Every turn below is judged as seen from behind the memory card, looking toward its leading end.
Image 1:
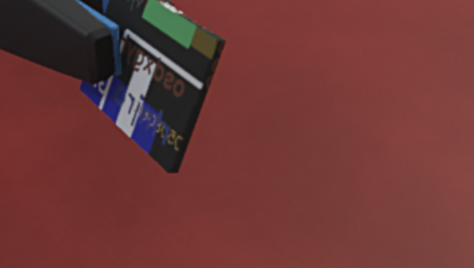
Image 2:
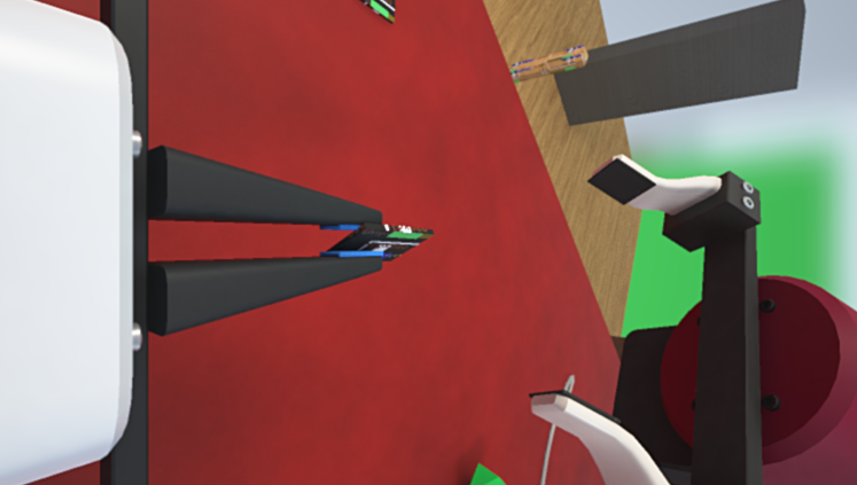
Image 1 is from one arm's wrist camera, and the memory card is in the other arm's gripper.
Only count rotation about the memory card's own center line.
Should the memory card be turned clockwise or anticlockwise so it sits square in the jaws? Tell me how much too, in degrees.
Clockwise, 25 deg

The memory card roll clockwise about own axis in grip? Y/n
No
